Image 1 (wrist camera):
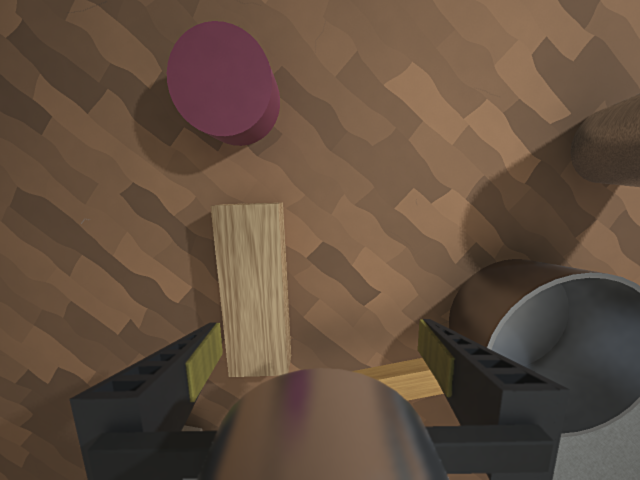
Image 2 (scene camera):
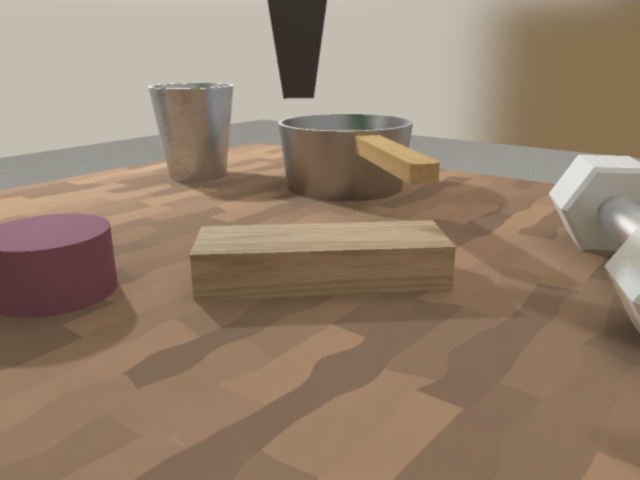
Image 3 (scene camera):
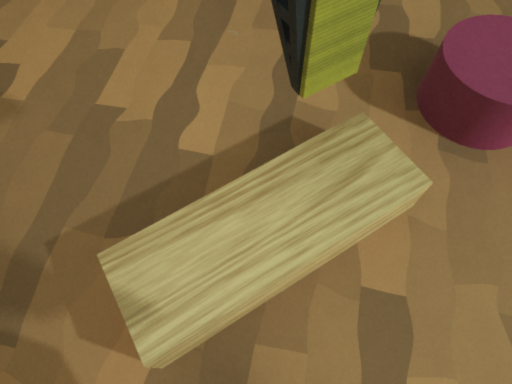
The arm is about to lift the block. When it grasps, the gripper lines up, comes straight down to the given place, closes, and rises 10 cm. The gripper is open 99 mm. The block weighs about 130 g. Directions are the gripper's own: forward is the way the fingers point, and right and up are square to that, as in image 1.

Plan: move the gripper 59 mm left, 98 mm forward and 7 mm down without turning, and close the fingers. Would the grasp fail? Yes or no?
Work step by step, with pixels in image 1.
Open fingertips: [195, 284] and [307, 282]
Their height above the table: 10 mm
Way in: clear.
The fingers overlap it by 17 mm from their tips.
Width at the pads: 51 mm
Once gripped, the pads press on it head-on.
Weight: about 130 g
Center of mass: [255, 289], 5 mm horizontally from the middle of where it's gripped
The pads can hold that.
Answer: No

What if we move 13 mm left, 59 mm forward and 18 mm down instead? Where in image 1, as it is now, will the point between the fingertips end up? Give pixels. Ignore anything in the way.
[302, 314]

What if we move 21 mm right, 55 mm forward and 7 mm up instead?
[349, 283]

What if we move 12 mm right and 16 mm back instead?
[347, 356]

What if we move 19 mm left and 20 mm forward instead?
[286, 318]
